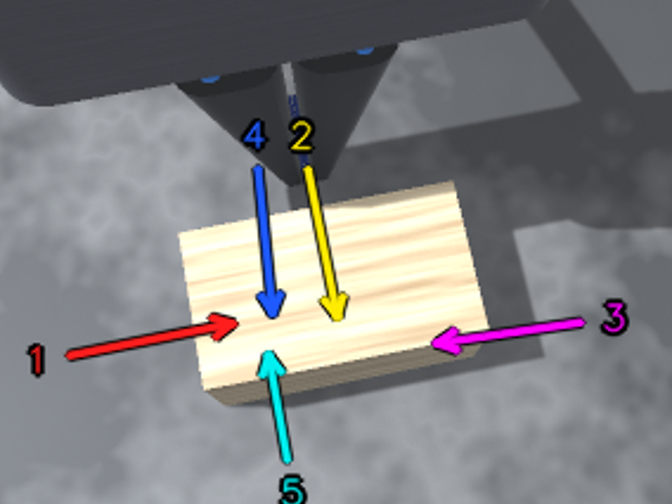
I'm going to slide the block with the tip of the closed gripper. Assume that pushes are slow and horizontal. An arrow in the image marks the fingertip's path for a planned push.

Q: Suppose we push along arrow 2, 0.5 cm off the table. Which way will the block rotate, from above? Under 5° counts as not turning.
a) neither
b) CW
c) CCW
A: a
